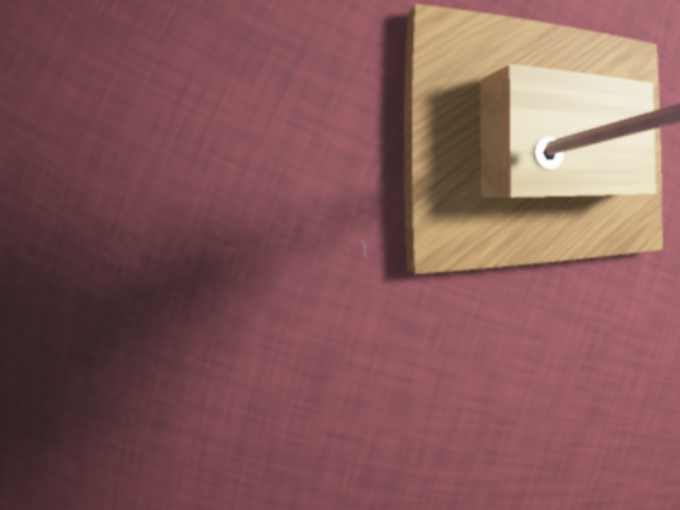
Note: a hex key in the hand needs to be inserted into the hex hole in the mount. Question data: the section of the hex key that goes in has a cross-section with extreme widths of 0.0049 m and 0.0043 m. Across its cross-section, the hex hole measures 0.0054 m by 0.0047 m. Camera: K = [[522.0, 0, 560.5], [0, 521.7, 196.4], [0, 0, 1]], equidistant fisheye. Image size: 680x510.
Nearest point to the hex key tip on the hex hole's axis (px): (562, 150)
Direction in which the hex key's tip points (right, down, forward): [-0.63, 0.10, 0.77]
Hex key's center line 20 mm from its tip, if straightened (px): (586, 142)
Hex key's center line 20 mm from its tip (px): (592, 136)
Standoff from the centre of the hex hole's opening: 8.2 mm
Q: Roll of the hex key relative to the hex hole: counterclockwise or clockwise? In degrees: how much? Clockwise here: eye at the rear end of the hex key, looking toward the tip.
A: Unclear from this view: somewhere between 4° clockwise and 24° counterclockwise. I'd look again from closer, or from another side.
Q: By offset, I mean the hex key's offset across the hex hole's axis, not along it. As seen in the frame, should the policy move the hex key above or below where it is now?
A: Below
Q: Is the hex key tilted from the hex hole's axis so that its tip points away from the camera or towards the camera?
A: Towards
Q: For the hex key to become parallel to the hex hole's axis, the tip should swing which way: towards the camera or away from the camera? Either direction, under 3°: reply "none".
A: Away
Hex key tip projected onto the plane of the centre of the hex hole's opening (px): (537, 150)
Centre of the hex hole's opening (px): (549, 152)
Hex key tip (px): (549, 148)
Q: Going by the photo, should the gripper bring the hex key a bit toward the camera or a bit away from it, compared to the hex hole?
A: A bit away from the camera, 4.7 mm.
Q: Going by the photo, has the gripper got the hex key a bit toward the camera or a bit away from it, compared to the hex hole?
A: A bit toward the camera, 4.7 mm.
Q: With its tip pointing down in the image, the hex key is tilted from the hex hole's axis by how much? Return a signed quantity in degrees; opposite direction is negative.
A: 5
